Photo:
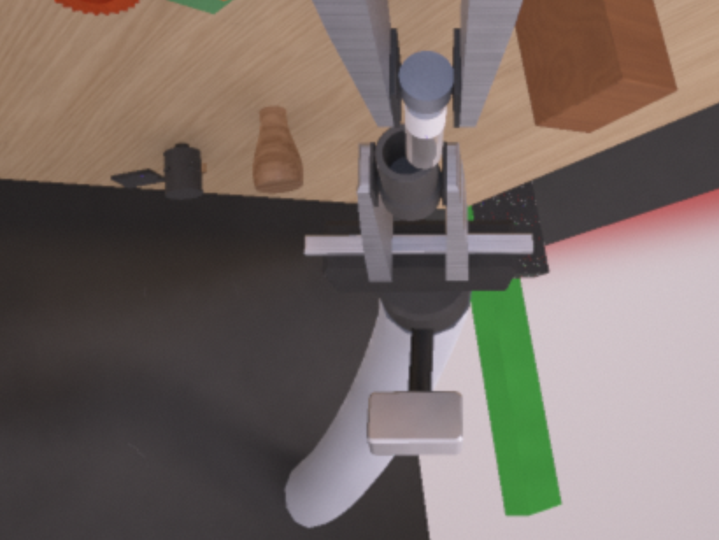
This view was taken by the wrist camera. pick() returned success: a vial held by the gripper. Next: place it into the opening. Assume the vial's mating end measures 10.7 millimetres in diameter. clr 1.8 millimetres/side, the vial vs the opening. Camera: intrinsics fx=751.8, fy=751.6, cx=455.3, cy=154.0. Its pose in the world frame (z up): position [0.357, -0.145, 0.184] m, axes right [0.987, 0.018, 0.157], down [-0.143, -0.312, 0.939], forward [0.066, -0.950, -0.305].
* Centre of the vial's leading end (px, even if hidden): [423, 153]
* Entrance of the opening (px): [406, 152]
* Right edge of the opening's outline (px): [429, 149]
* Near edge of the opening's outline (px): [408, 174]
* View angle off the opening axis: 19.6°
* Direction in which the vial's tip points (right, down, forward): [-0.05, 0.33, 0.94]
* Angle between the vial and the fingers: 2.1°
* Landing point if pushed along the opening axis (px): [423, 153]
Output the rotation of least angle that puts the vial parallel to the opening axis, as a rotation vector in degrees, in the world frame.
[0, 0, 2]
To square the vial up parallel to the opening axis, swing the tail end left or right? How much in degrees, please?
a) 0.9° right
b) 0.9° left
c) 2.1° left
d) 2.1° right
c
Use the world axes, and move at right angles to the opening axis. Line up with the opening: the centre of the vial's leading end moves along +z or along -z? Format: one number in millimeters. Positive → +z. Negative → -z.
-1.2
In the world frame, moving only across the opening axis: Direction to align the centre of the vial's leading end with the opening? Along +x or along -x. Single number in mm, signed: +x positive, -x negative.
-5.3
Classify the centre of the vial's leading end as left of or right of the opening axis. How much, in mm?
5.3 mm right
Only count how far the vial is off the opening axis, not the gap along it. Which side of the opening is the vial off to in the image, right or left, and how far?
Right, 5.3 mm
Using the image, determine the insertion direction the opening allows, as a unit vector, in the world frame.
[0.00, -1.00, 0.02]
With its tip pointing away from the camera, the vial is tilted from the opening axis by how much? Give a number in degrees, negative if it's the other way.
+0.3
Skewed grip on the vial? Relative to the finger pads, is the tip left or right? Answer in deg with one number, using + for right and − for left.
-2.1
